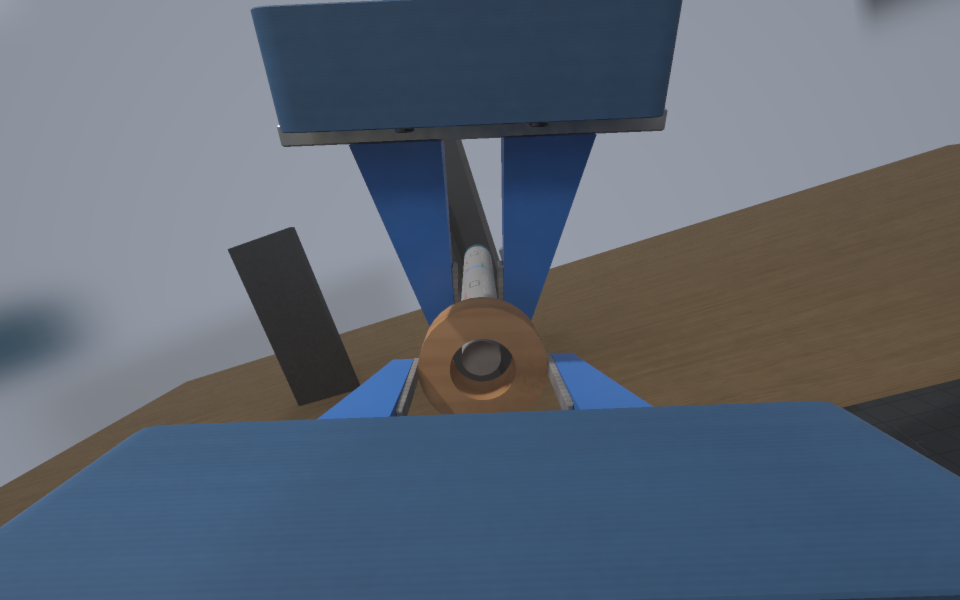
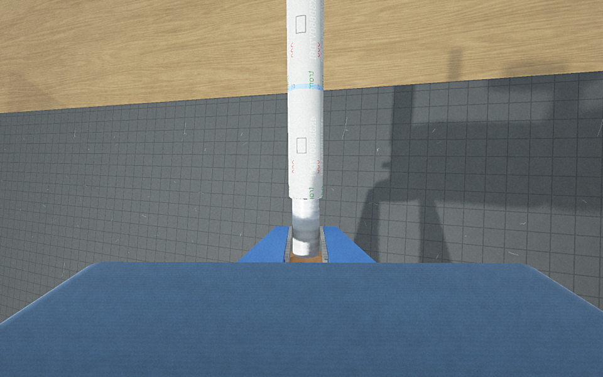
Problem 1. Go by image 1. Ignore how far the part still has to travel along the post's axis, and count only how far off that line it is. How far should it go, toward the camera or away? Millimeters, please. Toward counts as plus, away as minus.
-3.5 mm
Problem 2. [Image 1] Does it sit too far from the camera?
No.
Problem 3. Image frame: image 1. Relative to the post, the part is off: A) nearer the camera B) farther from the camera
A
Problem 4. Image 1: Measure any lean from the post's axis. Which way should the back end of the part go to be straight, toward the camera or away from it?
Away from the camera, by 7.3°.
